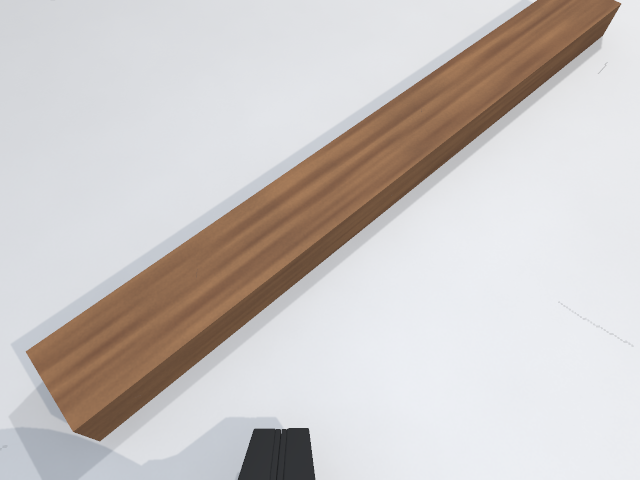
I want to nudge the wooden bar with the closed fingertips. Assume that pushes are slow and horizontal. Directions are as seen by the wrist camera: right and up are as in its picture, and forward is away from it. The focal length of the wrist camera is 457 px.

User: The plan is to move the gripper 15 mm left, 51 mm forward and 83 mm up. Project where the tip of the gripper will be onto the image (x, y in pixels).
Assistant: [252, 164]

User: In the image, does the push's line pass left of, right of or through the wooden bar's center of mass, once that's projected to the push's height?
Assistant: Left of it

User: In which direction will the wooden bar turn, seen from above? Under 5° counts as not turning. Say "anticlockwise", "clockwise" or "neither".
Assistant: clockwise
